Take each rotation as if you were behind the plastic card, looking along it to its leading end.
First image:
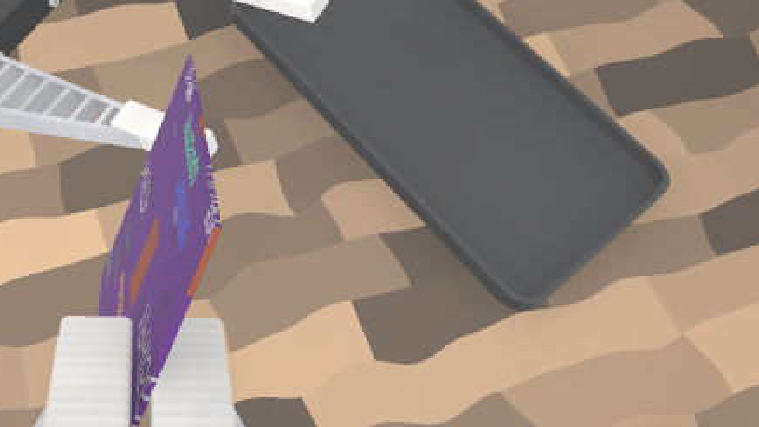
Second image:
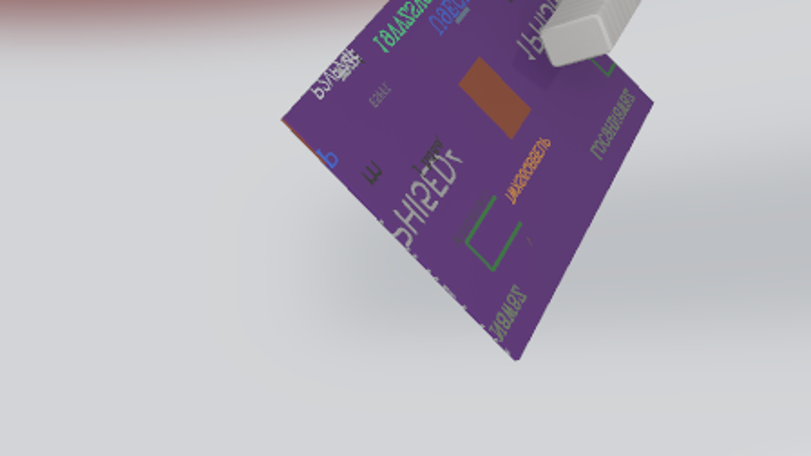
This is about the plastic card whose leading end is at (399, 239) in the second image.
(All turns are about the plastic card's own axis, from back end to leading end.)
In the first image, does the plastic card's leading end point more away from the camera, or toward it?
away
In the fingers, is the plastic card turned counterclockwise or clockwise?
clockwise
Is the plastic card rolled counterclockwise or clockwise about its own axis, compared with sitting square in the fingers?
clockwise
